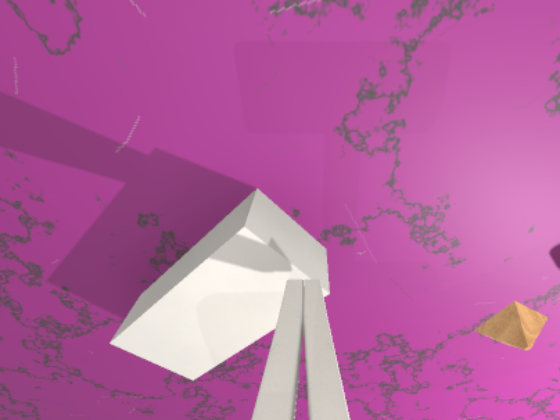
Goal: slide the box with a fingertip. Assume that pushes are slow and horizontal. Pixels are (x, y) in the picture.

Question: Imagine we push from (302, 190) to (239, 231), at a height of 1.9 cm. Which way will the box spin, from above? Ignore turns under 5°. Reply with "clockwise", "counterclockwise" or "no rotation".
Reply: counterclockwise
